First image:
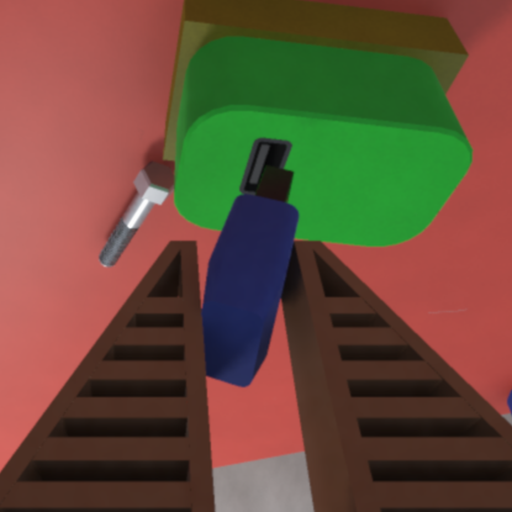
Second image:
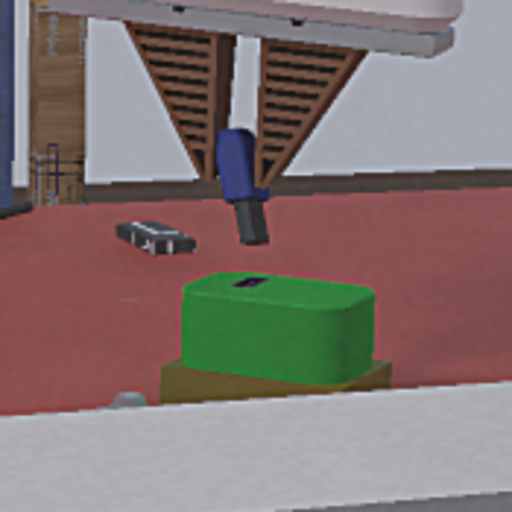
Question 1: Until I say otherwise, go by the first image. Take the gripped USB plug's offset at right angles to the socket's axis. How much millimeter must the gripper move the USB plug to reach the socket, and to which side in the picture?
1.0 mm to the left
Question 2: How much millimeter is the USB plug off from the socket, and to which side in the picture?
1.0 mm to the right
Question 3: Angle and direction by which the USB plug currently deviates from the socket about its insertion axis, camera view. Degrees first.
6° counterclockwise
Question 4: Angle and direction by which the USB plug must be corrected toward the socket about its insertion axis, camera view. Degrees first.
6° clockwise
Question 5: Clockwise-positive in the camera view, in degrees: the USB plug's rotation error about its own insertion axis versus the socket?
-6°
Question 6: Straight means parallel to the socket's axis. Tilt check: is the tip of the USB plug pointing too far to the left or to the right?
right
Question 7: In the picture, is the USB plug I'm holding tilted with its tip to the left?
No
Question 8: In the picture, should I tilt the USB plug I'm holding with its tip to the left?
Yes
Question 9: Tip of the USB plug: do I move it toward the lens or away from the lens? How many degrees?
Toward the lens, 17°
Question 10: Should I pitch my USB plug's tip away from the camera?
No.
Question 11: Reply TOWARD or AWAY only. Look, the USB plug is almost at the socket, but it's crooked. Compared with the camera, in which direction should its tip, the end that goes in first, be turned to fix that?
TOWARD
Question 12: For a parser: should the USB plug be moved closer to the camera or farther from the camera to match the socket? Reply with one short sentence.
It should be moved farther from the camera.
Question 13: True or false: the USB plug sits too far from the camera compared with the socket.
False
